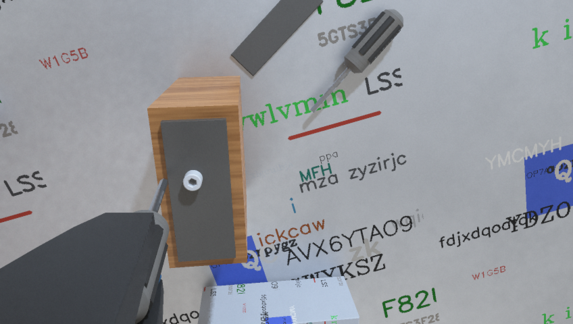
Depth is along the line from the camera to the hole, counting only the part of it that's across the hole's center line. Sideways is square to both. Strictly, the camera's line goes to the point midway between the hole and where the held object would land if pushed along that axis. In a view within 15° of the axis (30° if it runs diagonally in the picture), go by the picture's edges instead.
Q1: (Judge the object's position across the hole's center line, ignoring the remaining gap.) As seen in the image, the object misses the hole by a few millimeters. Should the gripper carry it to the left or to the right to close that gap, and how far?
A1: To the right, 10 mm
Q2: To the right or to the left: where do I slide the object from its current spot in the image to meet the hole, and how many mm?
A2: To the right, 10 mm
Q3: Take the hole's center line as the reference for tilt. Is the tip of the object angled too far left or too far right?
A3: Too far left
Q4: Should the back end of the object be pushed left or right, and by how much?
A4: Left, 2°
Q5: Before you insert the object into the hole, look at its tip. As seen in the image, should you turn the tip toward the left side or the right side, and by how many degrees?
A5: The right side, 2 degrees
